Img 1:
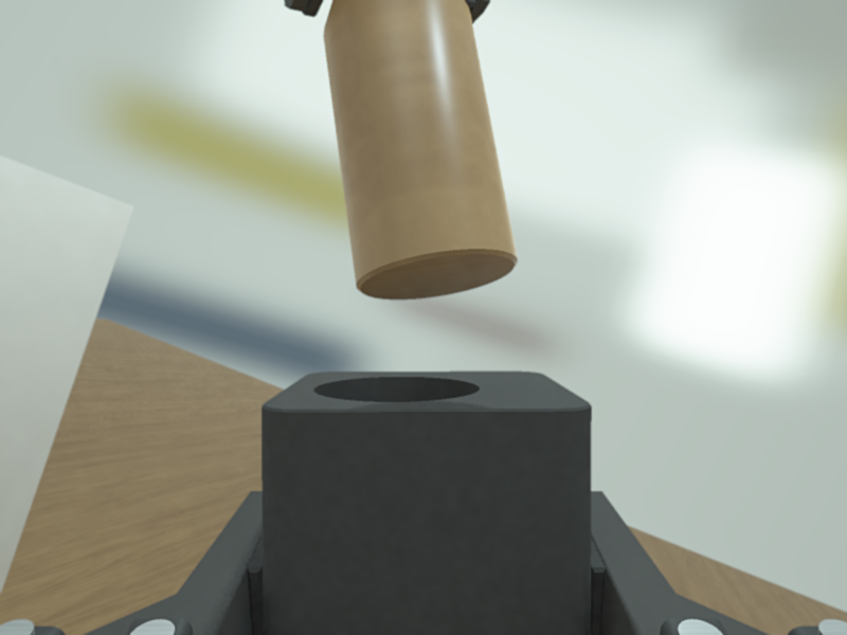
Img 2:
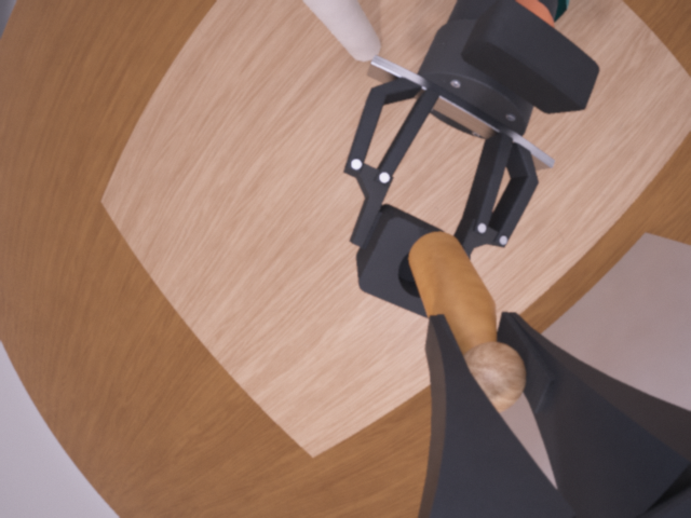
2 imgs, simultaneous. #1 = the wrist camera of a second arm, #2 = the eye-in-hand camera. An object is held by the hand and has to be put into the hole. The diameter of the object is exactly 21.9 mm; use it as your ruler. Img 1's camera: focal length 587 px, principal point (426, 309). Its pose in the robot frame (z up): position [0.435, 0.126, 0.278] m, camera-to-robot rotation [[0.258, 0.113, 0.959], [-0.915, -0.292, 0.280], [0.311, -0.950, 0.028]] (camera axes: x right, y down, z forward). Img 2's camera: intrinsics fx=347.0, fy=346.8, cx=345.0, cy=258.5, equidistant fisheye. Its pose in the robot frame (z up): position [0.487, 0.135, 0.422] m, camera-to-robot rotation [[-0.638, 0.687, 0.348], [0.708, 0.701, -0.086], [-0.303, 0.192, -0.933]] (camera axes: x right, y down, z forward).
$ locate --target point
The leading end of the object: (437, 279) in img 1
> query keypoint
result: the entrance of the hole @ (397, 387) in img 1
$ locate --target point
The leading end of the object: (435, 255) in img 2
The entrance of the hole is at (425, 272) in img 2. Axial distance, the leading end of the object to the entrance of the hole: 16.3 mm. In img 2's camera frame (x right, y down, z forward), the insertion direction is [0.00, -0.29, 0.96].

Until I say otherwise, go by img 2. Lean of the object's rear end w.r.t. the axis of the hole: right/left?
right
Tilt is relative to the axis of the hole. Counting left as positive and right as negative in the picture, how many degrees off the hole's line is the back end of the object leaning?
-2°
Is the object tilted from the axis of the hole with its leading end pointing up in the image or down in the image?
up
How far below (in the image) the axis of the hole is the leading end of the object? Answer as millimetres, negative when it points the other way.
-13
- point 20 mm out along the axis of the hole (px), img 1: (396, 258)
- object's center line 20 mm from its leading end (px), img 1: (415, 144)
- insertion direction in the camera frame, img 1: [0.00, 1.00, 0.02]
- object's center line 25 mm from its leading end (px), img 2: (453, 293)
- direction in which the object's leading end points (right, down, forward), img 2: [-0.04, -0.53, 0.85]
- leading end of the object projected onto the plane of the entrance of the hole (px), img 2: (426, 244)
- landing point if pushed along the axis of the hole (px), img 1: (437, 400)
